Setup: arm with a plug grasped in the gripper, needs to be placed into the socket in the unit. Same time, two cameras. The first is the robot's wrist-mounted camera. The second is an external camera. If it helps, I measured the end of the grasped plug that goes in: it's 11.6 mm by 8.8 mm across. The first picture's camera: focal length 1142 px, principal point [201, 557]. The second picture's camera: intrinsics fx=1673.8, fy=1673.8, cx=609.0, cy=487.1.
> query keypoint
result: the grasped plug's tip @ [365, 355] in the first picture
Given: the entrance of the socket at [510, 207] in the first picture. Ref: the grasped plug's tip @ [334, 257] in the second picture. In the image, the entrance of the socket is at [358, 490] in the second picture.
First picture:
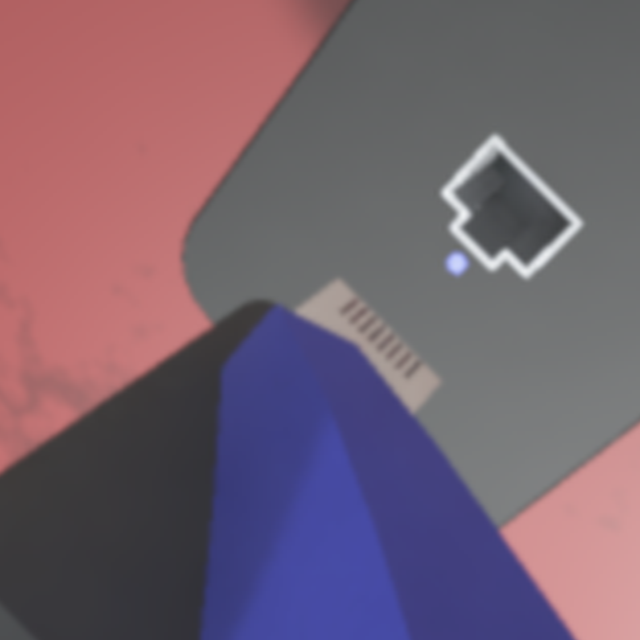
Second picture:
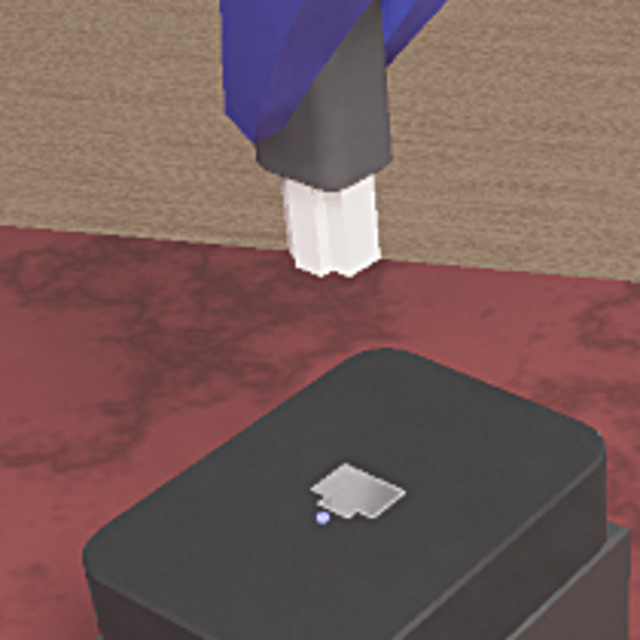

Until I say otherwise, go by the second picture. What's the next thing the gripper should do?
Shift the plug 0.8 mm further from the camera. Then push it straight in.
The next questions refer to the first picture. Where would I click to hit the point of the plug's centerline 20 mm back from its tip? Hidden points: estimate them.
[259, 454]
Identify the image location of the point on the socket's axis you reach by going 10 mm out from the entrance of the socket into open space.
[484, 232]
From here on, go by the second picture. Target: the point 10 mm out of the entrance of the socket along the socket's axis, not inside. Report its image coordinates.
[352, 441]
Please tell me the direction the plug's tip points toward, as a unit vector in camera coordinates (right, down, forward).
[-0.01, 0.79, 0.61]
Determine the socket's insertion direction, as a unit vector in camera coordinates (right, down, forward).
[0.00, 0.79, 0.62]
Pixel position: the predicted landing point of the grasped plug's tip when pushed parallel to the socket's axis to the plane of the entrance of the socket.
[361, 493]
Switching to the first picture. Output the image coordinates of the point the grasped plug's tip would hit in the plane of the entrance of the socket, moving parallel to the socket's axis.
[514, 215]
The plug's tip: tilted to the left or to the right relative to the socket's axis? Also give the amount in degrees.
1° left
